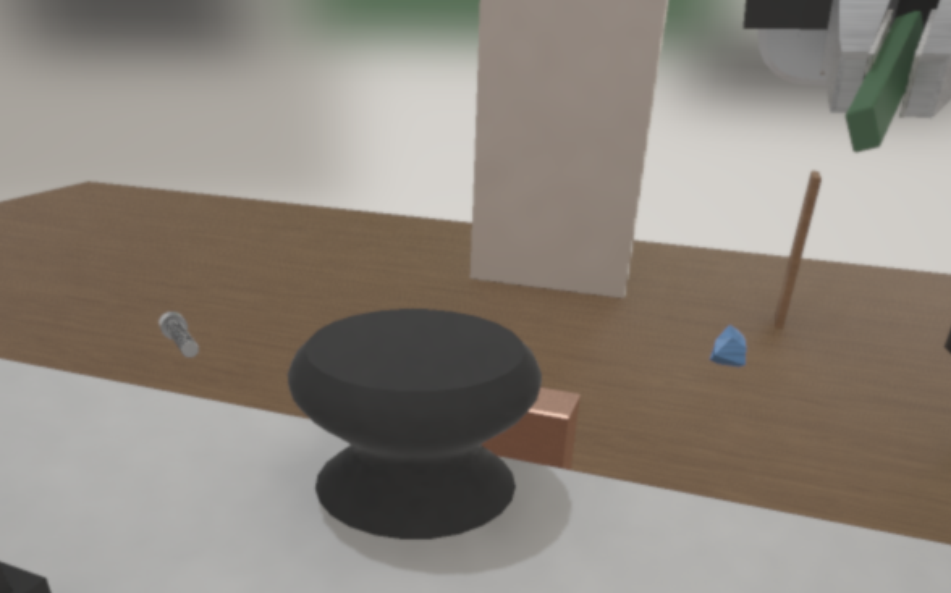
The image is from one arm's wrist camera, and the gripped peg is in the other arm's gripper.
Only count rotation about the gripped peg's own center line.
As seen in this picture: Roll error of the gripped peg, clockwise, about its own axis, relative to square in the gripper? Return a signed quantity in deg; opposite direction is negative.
-22
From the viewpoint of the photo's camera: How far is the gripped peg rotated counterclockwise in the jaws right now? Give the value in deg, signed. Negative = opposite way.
22
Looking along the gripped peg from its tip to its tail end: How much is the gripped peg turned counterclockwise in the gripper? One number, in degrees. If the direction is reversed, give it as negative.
22
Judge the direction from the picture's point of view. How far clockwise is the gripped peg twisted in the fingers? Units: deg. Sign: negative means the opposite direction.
-22
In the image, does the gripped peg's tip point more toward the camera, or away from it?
Toward
